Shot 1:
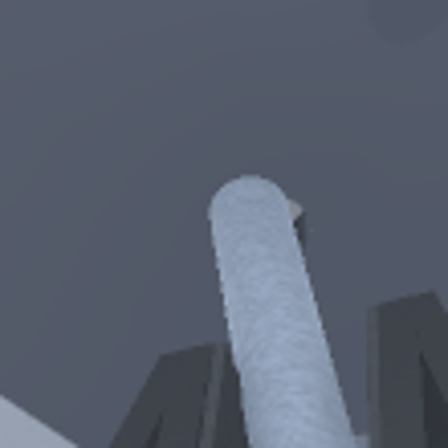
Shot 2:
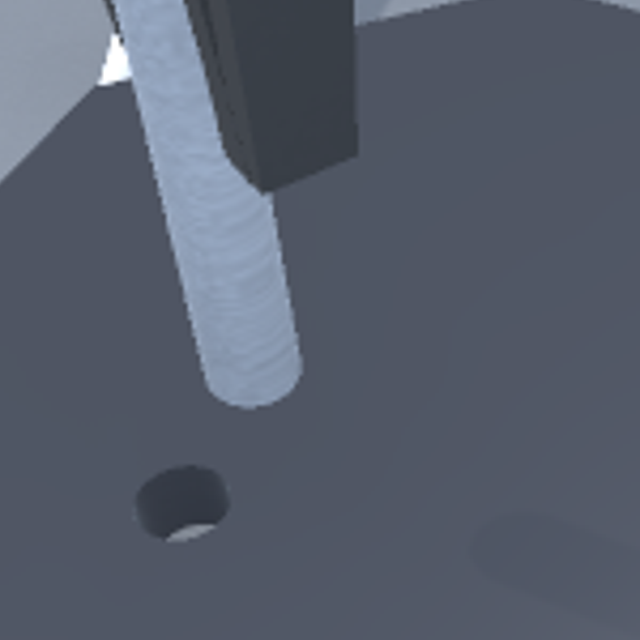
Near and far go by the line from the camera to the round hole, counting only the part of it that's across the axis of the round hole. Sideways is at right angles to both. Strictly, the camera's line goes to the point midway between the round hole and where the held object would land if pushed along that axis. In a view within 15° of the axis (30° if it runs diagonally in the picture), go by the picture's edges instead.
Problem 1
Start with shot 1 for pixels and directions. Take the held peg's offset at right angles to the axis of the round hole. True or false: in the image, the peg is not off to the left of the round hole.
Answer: False
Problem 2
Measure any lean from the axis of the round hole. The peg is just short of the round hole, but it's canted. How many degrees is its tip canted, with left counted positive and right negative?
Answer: +5°
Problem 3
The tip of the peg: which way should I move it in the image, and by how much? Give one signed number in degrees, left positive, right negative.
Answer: -5°
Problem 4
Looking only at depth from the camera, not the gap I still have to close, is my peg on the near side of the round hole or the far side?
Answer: It's on the near side.
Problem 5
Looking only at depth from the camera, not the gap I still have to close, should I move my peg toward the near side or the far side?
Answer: Toward the far side.
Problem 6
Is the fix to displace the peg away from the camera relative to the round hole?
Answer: Yes
